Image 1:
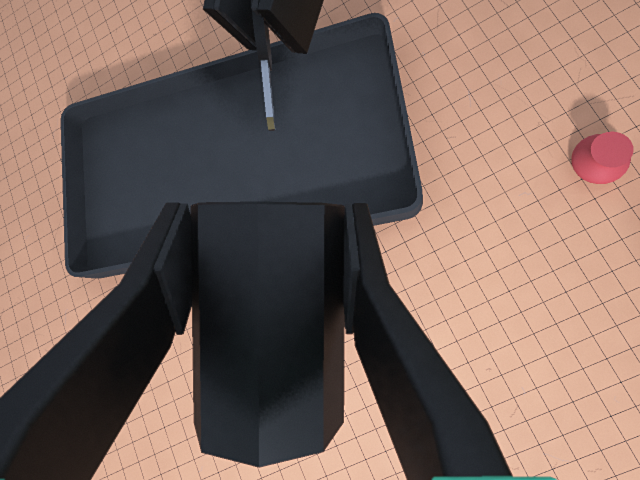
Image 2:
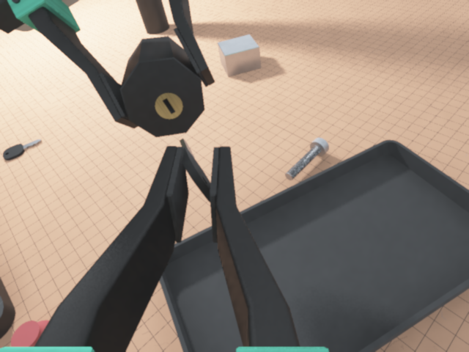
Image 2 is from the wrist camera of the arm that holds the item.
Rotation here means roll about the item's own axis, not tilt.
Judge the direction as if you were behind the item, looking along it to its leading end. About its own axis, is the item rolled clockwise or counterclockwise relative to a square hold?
Counterclockwise
